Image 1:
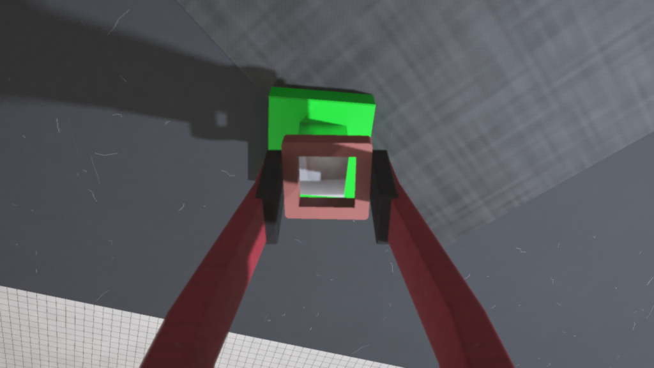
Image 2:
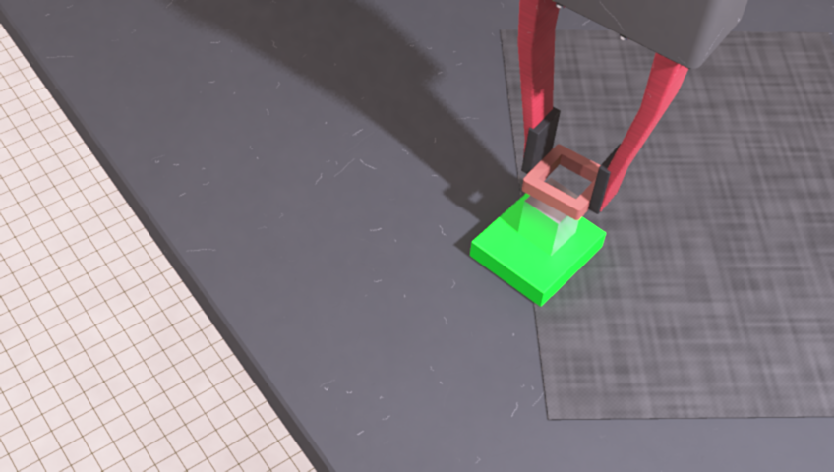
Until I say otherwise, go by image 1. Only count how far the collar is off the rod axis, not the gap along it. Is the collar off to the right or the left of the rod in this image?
The right
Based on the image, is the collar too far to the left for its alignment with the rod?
No
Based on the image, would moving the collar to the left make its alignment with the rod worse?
No
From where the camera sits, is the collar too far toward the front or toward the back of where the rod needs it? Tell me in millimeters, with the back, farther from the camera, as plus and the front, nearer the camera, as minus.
-5.7 mm
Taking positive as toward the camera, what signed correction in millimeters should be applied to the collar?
-5.7 mm
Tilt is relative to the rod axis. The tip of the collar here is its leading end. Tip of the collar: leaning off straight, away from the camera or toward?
Away
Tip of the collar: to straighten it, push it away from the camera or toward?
Toward
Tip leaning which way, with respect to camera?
Away from the camera.
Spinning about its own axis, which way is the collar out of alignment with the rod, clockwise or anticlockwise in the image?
It's out anticlockwise.
